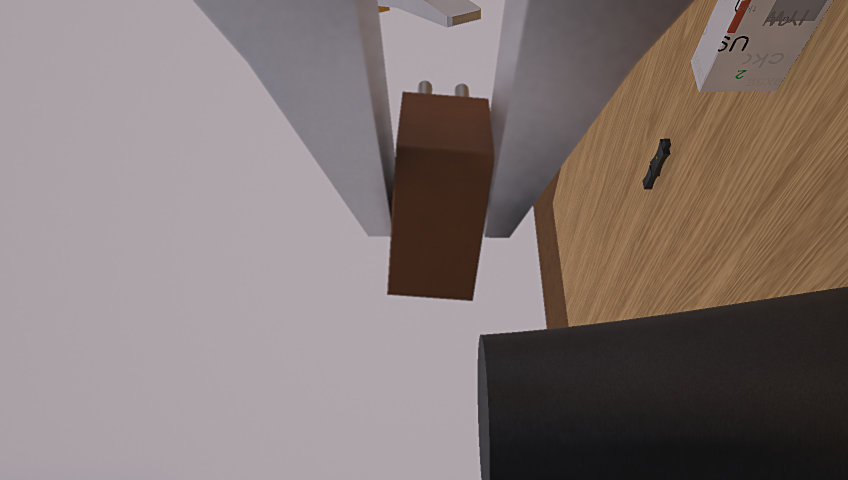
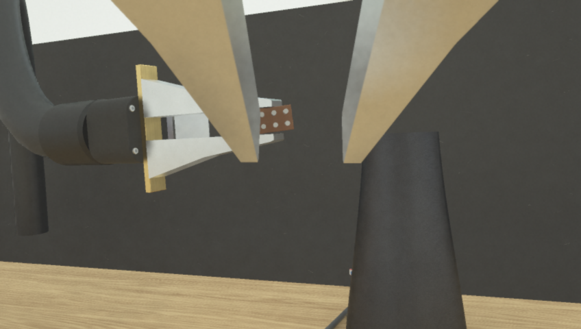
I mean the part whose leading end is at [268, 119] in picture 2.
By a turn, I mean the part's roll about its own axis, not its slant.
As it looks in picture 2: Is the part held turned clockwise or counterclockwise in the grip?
counterclockwise
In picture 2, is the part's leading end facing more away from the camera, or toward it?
toward
